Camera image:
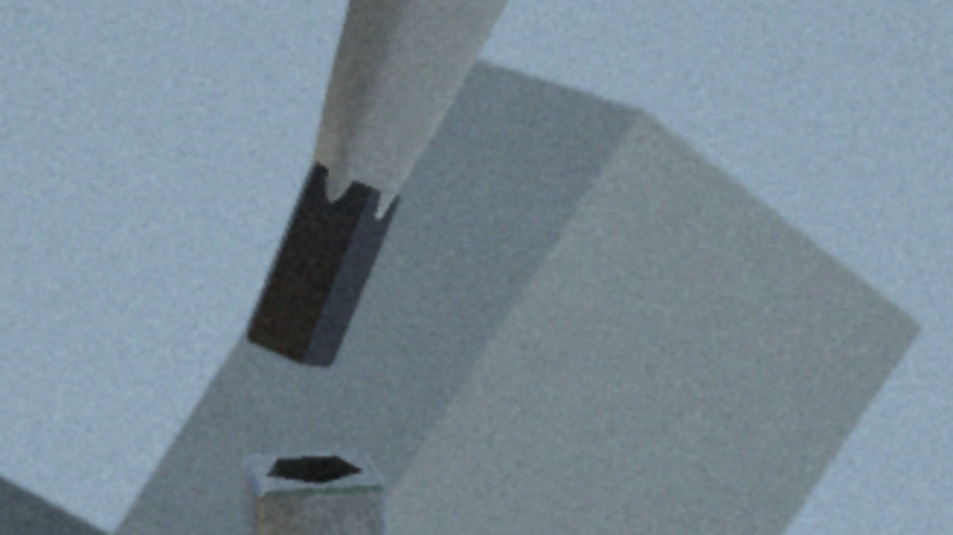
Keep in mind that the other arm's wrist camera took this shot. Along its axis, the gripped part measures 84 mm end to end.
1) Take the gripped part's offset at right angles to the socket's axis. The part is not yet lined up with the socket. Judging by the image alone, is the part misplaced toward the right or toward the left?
Toward the left

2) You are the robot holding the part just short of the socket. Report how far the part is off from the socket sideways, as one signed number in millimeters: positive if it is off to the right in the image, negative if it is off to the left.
-2.1 mm

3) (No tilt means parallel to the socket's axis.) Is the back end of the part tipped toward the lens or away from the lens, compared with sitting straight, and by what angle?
Away from the lens, 4°

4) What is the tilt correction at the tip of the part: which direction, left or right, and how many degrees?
Right, 22°

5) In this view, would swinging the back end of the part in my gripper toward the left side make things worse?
No

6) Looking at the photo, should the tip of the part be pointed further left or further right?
It should be pointed further right.

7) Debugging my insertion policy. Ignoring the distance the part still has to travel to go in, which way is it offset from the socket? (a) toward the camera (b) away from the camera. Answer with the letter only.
a

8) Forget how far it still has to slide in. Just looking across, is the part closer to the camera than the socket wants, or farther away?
closer
